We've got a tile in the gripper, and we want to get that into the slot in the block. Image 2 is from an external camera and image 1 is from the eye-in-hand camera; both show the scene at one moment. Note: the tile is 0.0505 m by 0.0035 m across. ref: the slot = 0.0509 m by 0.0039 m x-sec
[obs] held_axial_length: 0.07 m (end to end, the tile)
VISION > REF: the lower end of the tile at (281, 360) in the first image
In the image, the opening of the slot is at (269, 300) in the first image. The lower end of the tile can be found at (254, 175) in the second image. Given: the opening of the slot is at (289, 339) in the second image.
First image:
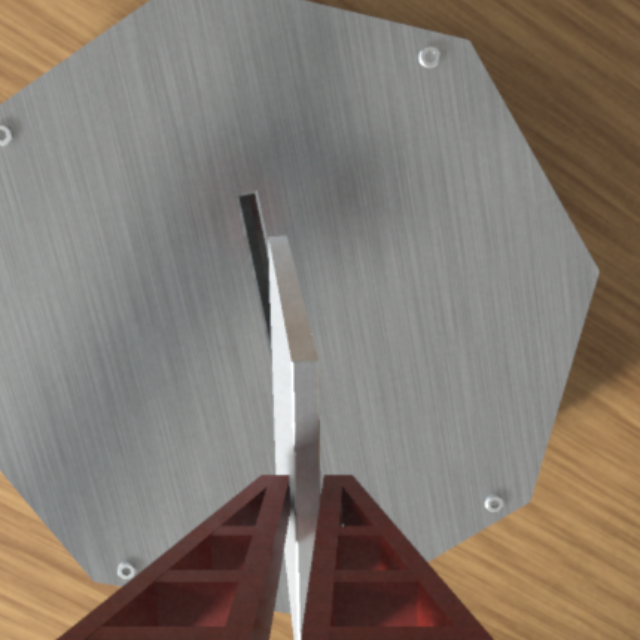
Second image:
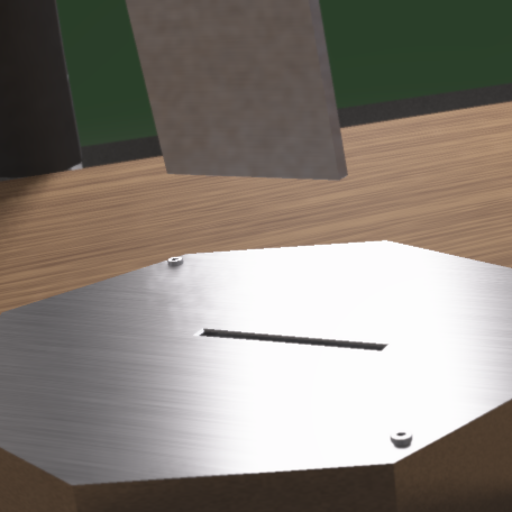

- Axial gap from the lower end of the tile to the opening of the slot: 42 mm
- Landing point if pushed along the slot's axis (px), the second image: (274, 343)
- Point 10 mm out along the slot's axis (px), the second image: (284, 301)
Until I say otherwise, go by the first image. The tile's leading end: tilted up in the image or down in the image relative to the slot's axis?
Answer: Up
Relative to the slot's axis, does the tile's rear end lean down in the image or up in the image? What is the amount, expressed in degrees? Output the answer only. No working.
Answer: Down, 2°
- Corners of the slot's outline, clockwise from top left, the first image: (238, 196), (255, 193), (297, 397), (282, 400)
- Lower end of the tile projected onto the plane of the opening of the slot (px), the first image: (285, 307)
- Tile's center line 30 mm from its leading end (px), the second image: (226, 43)
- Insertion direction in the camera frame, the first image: [-0.06, -0.33, 0.94]
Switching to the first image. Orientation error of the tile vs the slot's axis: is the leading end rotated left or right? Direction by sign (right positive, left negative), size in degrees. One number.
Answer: -4
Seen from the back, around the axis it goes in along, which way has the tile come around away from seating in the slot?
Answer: Clockwise
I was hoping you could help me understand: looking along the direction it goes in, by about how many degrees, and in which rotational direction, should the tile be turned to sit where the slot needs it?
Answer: 10° counterclockwise
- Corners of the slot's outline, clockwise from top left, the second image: (196, 334), (203, 329), (386, 344), (380, 350)
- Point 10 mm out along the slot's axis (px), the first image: (267, 311)
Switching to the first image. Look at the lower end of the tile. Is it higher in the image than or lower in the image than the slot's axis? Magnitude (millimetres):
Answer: Lower, 2 mm
